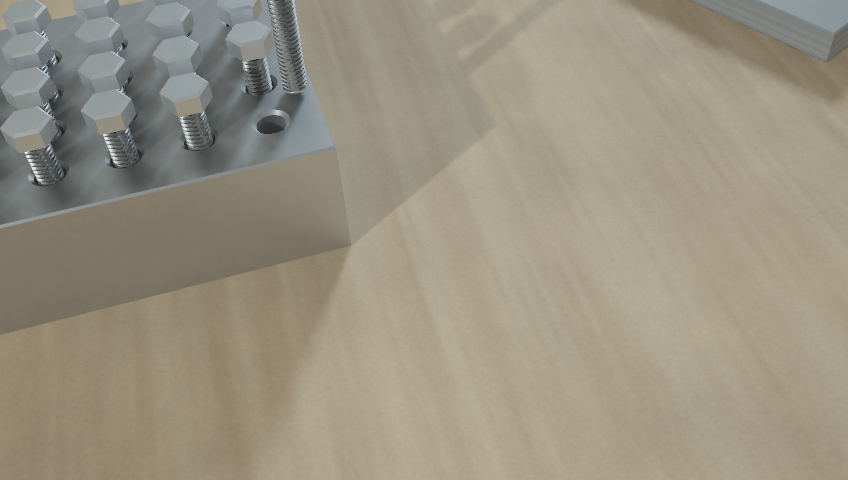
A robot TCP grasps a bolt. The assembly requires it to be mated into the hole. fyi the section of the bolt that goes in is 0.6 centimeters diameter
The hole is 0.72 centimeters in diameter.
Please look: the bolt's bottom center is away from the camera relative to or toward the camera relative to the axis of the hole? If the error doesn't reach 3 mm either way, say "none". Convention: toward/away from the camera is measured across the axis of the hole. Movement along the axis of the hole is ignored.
Away
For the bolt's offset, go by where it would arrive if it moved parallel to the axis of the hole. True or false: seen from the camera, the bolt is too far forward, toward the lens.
False
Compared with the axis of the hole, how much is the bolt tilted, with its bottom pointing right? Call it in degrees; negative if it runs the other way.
-0.8
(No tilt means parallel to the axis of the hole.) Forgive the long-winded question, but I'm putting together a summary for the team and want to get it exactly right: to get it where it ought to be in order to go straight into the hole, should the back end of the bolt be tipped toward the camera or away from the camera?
Toward
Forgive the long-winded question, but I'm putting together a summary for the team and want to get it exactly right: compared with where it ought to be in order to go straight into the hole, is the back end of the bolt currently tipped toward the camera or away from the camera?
Away
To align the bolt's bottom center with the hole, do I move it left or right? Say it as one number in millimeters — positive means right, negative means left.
-7.1
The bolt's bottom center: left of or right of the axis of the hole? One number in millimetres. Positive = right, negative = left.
7.1
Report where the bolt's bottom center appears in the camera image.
(295, 87)
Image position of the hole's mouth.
(271, 121)
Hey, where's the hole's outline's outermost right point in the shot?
(286, 118)
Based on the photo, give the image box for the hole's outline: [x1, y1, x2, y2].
[255, 112, 286, 131]
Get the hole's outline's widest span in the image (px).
31
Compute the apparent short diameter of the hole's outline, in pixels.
19
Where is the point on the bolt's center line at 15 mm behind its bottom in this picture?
(285, 31)
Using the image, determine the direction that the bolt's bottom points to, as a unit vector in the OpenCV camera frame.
[0.05, 0.71, 0.70]
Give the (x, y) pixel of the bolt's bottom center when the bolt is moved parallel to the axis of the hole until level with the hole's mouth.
(296, 91)
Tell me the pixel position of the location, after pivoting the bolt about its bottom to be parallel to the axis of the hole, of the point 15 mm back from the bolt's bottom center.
(285, 33)
